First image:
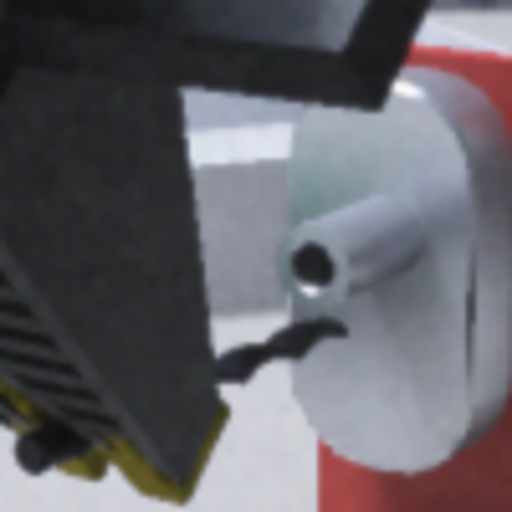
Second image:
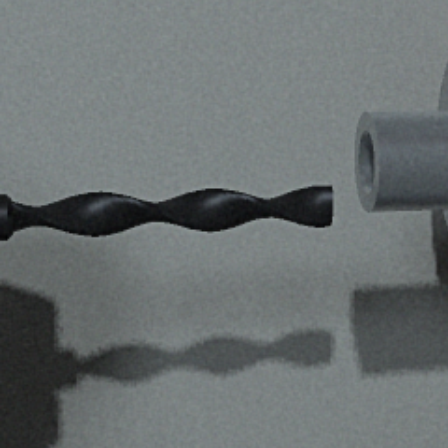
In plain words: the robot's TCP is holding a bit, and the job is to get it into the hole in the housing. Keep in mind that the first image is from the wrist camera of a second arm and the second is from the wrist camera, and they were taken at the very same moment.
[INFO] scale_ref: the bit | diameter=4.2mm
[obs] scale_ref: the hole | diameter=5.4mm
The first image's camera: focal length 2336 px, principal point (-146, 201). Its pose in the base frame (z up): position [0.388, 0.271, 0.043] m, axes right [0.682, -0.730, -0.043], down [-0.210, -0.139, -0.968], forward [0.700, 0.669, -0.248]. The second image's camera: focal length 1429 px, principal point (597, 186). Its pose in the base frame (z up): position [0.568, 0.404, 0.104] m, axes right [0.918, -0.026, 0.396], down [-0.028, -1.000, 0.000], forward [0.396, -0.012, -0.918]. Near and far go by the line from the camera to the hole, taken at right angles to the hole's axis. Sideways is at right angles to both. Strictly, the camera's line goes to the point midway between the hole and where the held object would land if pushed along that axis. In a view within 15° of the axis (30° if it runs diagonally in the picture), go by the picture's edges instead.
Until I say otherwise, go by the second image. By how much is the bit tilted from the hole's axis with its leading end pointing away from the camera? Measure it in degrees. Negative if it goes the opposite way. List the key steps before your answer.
If it were straight, the bit would be seen about 77° from end-on
It's seen about 76° from end-on
Its back end leans 77 - 76 = 1° towards the camera, so its leading end points away from the camera
=> 1
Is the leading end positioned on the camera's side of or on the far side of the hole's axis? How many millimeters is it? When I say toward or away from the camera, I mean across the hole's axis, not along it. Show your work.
The second image: leading end at (330, 206), hole at (366, 161)
The first image: leading end at (333, 326), hole at (311, 267)
Let g be the gap along the axis, d the offset away from the second image's camera, and s the offset downward in the second image
s ≈ 4.2 mm
In the second image it looks 3.6 mm out along the axis: 0.97 g + 0.24 d = 3.6
In the first image it looks 6.8 mm across the axis (down is positive): 0.88 d + 0.47 s = 6.8
Solving: g = 2.4 mm, d = 5.5 mm
=> far side, 5.5 mm
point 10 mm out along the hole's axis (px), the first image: (261, 288)
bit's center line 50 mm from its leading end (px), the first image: (48, 446)
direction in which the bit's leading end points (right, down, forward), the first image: [0.68, -0.19, 0.71]
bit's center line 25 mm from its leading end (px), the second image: (61, 215)
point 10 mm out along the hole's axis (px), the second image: (261, 164)
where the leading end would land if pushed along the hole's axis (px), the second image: (354, 205)
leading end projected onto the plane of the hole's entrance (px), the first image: (344, 321)
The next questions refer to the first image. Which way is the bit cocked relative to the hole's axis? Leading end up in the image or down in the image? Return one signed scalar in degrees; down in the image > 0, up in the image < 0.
1
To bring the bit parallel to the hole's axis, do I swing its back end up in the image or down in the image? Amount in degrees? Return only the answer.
down, 1°
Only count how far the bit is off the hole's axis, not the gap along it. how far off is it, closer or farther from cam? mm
closer, 1.0 mm
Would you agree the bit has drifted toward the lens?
Yes
